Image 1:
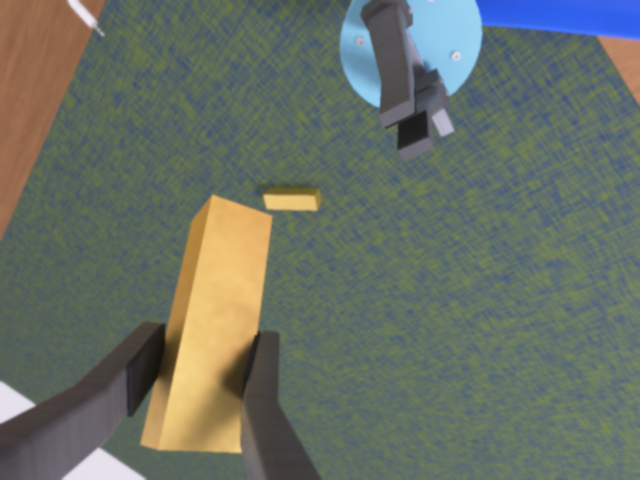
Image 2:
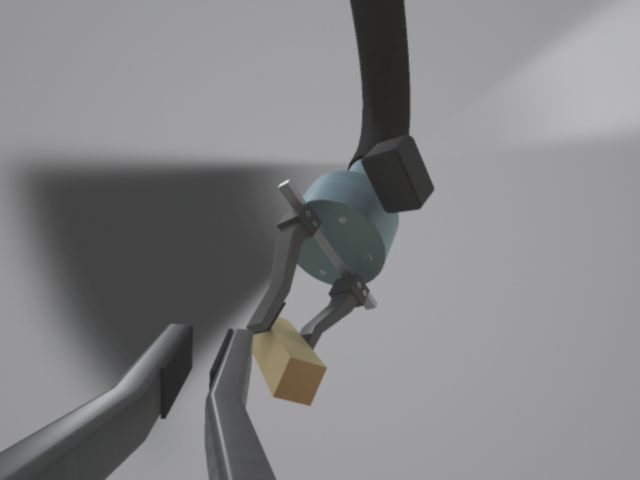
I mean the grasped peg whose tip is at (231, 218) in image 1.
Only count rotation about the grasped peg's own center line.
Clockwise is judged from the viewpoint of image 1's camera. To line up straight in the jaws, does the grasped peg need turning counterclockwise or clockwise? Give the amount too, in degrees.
29° counterclockwise

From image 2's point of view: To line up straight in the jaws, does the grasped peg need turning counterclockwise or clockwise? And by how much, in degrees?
29° clockwise

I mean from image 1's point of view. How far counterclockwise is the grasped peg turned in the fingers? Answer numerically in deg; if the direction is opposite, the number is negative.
-29
